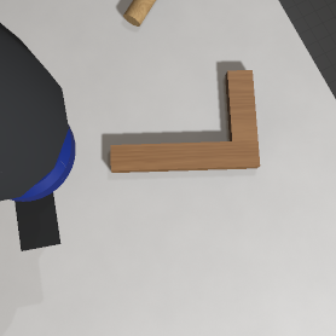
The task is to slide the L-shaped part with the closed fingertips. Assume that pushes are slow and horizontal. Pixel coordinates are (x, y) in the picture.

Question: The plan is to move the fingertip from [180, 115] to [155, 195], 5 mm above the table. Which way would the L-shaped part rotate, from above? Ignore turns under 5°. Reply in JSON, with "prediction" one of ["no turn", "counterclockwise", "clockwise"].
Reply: {"prediction": "counterclockwise"}

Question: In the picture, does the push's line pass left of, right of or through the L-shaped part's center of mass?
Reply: Left of it

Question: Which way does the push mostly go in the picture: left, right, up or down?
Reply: down
